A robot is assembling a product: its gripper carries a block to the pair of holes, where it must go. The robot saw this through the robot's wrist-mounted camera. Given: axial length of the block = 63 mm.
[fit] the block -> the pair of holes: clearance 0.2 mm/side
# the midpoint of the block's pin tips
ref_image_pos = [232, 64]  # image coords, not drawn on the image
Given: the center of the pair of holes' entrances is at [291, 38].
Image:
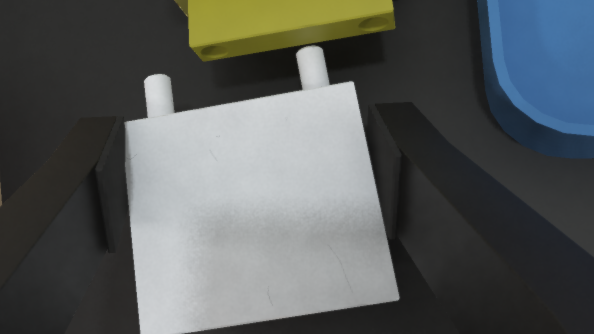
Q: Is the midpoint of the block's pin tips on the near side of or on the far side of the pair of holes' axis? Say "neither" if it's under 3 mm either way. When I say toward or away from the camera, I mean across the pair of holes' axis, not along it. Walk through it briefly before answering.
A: Leading end at [232, 64], pair of holes at [291, 38]
Gap along the axis ≈ 2.2 mm
Pushed straight in, it lands at [231, 56]
Its miss has a component of 13.2 px to the far side
Scale that way ≈ 1.69 px/mm
Offset = 13.2 / 1.69 = 7.8 mm
So: far side
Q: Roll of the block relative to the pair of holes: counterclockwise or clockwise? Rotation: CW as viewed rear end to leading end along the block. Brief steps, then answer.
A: Across its leading end, its midline runs from [144, 80] to [321, 47]
Matched to the pair of holes, that would run from [149, 84] to [320, 43]
So it's rolled about 8° clockwise
So: clockwise
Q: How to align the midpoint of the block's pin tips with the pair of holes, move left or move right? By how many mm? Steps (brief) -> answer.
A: Leading end at [232, 64], pair of holes at [291, 38]
Gap along the axis ≈ 2.2 mm
Pushed straight in, it lands at [231, 56]
Its miss has a component of 60.9 px left
Scale that way ≈ 3.95 px/mm
Offset = 60.9 / 3.95 = 15.4 mm
So: 15.4 mm right
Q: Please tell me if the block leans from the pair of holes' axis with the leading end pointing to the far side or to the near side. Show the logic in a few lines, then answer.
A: If it were straight, the block would be seen about 66° from end-on
It's seen about 69° from end-on
Its rear end leans 69 - 66 = 3° to the far side, so its leading end points to the near side
So: near side
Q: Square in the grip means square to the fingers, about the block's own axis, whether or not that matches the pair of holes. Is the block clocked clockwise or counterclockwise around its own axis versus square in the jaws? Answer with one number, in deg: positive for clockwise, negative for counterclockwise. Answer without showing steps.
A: -6
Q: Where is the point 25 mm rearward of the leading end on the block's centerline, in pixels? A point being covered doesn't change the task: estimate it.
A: [246, 158]
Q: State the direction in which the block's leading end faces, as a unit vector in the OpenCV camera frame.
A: [-0.15, -0.94, 0.29]
